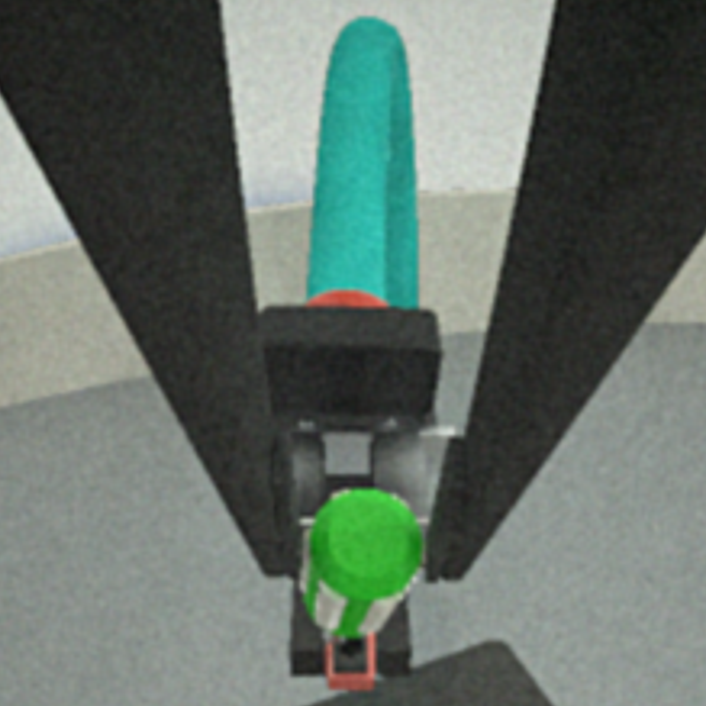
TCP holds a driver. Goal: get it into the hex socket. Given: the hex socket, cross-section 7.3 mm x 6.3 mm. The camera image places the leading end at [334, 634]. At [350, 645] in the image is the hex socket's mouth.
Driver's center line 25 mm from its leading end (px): [340, 618]
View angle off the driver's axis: 9.9°
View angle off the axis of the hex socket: 16.4°

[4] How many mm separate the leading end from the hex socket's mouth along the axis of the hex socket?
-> Unclear from this far: probably 0 to 10 mm. A closer look would settle it.
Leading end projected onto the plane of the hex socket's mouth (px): [334, 636]

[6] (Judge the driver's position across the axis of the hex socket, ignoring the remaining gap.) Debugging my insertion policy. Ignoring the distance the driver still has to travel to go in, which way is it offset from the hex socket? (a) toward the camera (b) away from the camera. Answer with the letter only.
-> b

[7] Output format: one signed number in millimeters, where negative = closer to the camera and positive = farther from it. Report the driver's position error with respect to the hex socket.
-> 2.8

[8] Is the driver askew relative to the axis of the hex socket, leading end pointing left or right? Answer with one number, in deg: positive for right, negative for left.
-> -3.9

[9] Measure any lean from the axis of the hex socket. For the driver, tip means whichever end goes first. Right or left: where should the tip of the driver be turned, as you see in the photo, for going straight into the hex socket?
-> right

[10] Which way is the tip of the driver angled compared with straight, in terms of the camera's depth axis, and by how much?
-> Away from the camera, 7.8°

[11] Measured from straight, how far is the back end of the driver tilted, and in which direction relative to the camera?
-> 7.8°, toward the camera

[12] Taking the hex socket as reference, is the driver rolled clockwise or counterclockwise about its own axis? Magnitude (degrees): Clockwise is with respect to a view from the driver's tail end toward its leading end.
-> Can't tell exactly from this view: somewhere between 10.0° counterclockwise and 44.0° counterclockwise. A closer look or another angle would help.

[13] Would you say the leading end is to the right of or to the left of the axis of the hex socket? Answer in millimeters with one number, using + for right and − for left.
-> -4.5

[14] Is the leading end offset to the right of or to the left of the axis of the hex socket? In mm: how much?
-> Left, 4.5 mm
